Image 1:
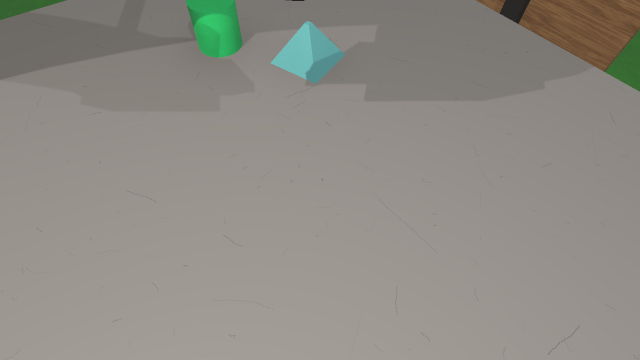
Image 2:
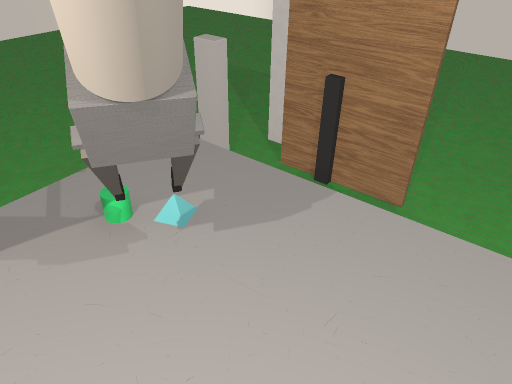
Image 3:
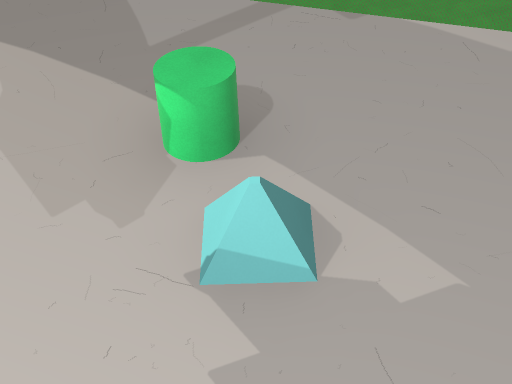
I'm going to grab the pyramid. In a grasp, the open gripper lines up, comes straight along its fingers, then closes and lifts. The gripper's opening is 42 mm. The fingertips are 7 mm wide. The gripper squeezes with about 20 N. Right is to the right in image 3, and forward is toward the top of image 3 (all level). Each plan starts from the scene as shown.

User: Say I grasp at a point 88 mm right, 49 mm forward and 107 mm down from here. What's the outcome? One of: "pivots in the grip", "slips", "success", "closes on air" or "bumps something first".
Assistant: bumps something first

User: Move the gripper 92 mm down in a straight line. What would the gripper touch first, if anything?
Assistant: Nothing
